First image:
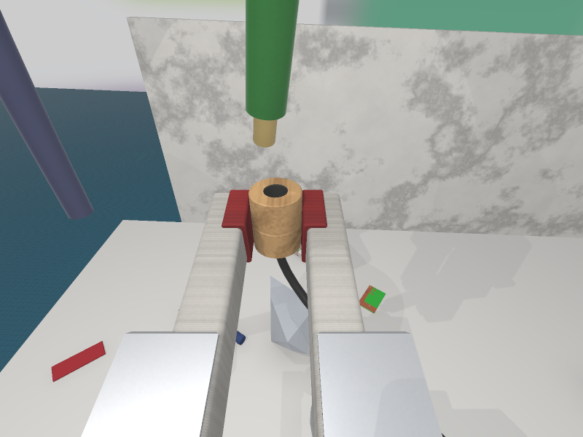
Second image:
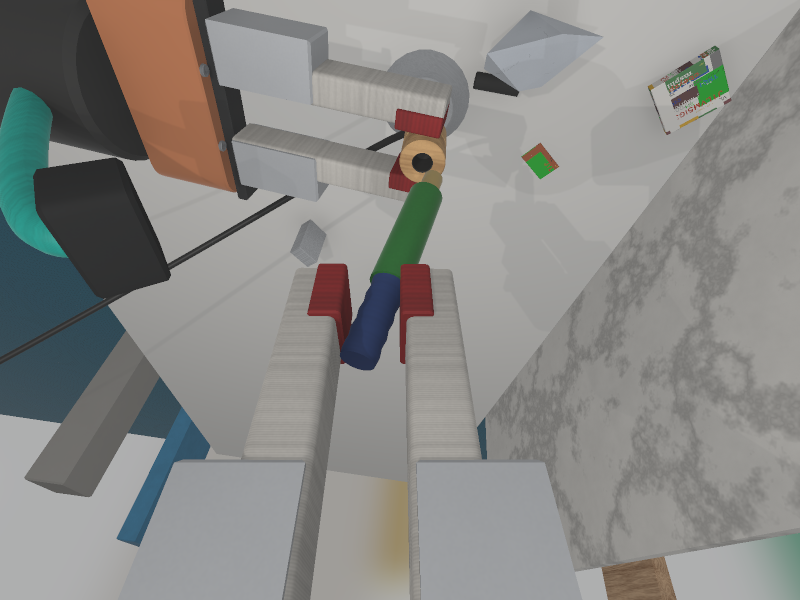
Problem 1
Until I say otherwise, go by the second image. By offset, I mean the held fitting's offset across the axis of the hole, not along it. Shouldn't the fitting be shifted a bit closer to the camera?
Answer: No
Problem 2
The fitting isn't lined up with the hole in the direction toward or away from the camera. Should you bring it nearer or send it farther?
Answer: Farther
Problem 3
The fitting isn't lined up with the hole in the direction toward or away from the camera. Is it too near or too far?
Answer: Too near
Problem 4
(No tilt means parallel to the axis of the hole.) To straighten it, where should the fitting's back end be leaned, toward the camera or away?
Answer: It should be leaned toward the camera.
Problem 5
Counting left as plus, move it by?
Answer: 5.3 mm
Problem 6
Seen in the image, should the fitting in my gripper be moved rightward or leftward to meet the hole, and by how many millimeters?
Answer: Leftward, 5.3 mm
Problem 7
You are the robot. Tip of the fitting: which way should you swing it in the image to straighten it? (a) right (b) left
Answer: b
